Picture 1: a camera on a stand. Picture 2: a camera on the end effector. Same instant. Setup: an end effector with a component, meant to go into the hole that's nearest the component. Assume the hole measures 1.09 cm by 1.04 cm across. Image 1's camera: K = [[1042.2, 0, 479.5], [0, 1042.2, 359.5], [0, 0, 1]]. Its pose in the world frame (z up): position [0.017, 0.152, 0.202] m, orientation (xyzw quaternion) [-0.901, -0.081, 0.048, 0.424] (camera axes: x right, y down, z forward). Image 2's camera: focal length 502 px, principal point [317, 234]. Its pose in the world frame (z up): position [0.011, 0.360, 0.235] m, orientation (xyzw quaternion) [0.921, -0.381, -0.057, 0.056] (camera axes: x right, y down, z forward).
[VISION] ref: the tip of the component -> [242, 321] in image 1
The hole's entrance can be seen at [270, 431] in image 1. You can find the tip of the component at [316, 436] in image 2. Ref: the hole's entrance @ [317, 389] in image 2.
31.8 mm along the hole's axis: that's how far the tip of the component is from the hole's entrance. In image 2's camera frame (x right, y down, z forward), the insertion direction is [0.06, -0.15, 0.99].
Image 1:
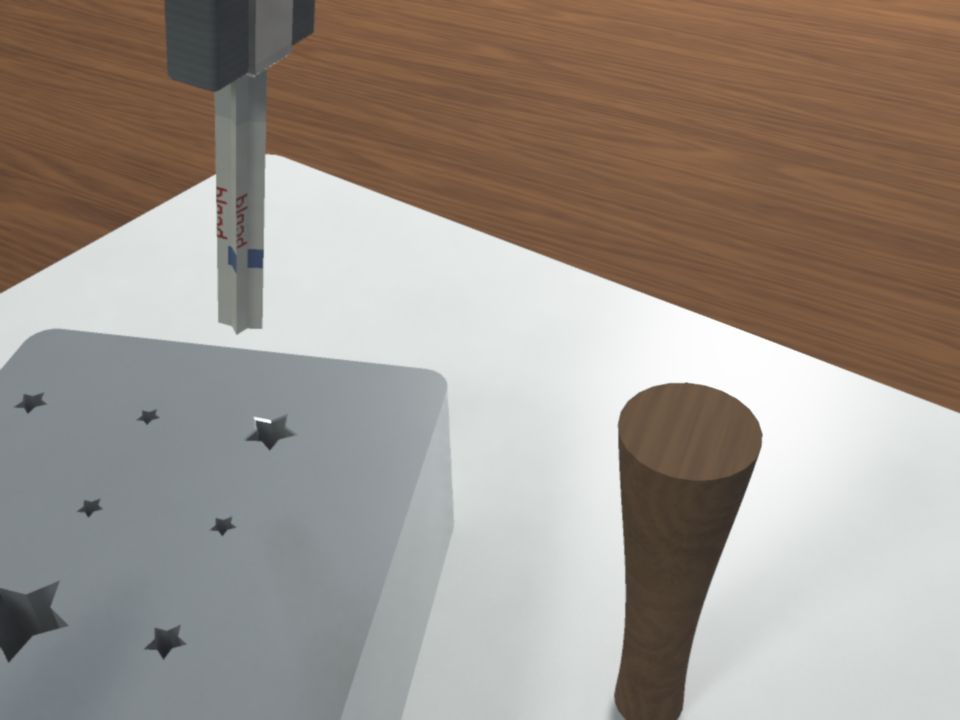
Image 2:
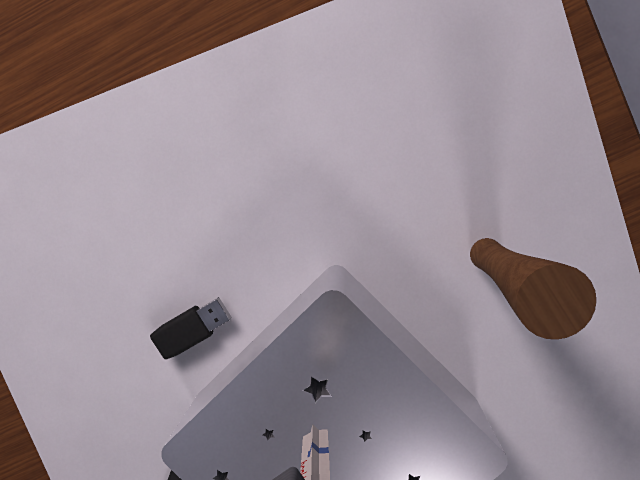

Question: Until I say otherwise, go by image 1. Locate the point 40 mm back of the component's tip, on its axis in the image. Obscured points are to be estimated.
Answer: [242, 135]

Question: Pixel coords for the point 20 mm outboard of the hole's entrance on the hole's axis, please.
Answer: [256, 360]

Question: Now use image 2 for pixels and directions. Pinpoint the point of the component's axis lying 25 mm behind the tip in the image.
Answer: [316, 472]

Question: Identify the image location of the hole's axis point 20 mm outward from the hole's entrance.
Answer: [314, 414]

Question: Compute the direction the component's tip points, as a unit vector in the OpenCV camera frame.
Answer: [0.00, 0.00, 1.00]

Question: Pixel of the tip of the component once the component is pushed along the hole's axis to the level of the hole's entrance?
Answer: [321, 393]

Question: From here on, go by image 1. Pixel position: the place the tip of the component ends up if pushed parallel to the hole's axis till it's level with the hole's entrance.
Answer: [266, 438]

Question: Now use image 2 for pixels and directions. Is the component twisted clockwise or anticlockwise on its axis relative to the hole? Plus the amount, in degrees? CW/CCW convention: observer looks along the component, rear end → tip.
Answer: clockwise, 10 deg

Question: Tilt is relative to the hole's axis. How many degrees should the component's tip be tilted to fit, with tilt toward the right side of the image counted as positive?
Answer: 3°

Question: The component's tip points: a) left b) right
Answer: a

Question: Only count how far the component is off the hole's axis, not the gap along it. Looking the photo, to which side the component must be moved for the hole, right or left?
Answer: Left

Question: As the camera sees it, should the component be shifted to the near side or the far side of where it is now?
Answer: the near side

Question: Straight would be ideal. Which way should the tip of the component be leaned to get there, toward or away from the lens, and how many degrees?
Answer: Toward the lens, 9°

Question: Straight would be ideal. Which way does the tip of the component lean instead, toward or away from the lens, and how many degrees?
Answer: Away from the lens, 9°
